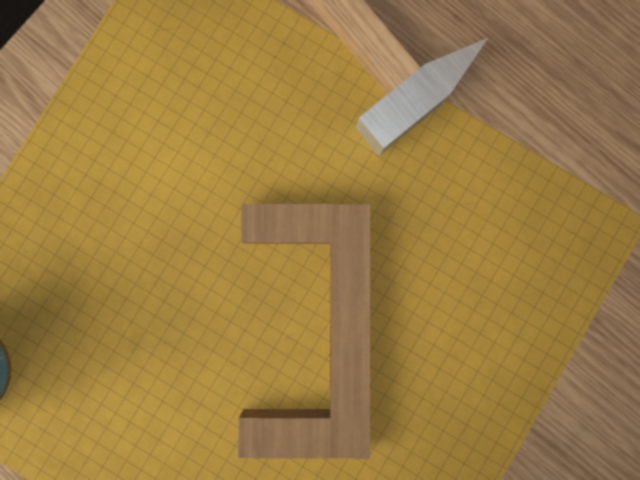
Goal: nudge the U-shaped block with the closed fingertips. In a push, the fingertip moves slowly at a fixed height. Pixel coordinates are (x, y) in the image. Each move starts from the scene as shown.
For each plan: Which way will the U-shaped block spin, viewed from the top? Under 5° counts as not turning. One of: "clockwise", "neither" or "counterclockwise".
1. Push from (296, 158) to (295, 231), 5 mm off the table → neither
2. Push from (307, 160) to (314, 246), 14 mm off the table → neither
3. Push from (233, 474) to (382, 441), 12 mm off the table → counterclockwise
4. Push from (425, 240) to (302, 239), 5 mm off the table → counterclockwise
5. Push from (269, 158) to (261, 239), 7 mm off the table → counterclockwise
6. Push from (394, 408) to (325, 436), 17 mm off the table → clockwise
